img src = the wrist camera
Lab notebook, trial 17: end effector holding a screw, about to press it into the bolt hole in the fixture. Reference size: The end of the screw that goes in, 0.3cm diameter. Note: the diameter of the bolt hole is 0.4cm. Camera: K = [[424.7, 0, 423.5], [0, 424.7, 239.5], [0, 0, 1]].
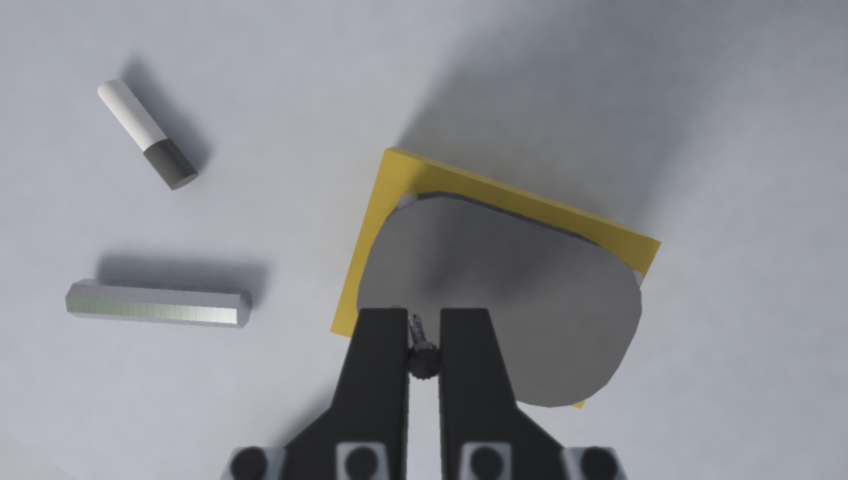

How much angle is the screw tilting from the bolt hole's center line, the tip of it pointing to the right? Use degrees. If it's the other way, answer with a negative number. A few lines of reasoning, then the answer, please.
Tip at (414, 319)
20 mm back along its center line: (424, 360)
If it were straight, that would be at (410, 360)
The difference has a component of 13.7 px to the right
At about 4.93 px/mm, that's 13.7 / 4.93 = 2.8 mm
Its tail end leans asin(2.8 / 20) = 8° that way, so its tip points to the left
Final answer: -8

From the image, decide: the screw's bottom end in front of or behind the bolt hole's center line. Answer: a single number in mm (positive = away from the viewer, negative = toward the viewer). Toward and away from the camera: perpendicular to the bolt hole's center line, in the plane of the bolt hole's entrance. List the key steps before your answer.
Tip at (414, 319), bolt hole at (395, 311)
Gap along the axis ≈ 5.0 mm
Pushed straight in, it lands at (414, 311)
Its miss has a component of 3.1 px toward the viewer
Scale that way ≈ 3.58 px/mm
Offset = 3.1 / 3.58 = 0.9 mm
Final answer: -0.9

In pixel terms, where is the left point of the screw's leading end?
(408, 318)

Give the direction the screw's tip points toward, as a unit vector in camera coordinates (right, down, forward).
[-0.13, -0.24, 0.96]
